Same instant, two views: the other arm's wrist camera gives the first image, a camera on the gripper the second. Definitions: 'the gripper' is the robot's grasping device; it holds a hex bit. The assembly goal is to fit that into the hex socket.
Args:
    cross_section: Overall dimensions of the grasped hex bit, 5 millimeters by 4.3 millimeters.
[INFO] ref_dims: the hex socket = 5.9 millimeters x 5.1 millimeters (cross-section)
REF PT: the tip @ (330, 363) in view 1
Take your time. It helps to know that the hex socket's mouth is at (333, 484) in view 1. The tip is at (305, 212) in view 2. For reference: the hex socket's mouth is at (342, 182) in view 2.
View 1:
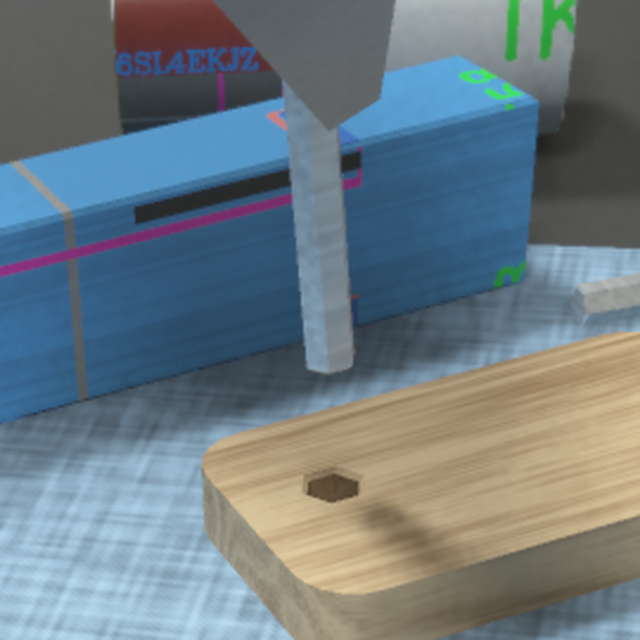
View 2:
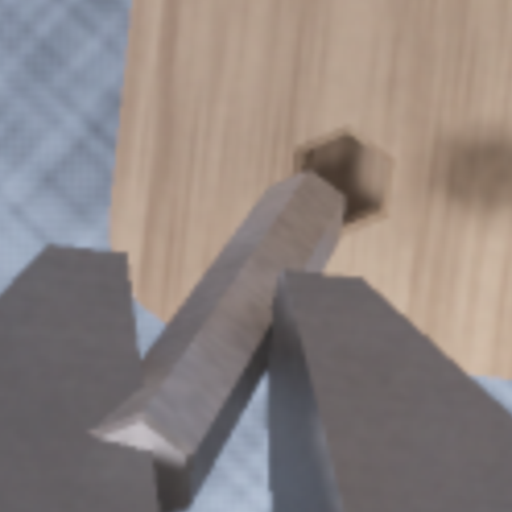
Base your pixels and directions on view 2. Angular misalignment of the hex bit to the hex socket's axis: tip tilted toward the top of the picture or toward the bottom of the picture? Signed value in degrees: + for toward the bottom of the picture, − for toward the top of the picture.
-5

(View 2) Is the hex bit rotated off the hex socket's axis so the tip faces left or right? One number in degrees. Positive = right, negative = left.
1
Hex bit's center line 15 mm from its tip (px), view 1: (319, 217)
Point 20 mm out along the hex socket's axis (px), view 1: (336, 300)
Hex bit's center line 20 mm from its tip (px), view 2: (248, 299)
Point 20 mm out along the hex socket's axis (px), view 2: (300, 226)
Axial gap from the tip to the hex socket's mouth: 13.2 mm
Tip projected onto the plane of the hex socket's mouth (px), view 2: (332, 183)
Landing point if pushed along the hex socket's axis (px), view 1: (329, 482)

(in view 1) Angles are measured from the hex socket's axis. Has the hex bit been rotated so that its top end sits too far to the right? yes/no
no

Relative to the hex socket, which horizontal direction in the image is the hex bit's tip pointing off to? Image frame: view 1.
Right
